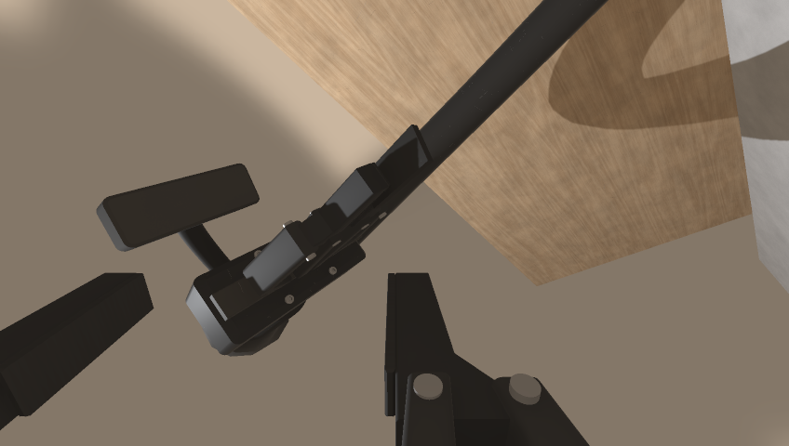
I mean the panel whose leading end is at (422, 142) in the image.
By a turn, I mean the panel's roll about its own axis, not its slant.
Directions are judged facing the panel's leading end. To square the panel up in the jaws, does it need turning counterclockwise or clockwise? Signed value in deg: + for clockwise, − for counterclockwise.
-20
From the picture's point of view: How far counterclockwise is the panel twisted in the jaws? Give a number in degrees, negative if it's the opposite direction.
-20
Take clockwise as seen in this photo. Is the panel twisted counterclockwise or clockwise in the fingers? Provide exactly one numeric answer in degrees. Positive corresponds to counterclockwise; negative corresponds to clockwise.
-20
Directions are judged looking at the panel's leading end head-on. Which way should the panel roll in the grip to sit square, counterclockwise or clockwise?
Counterclockwise
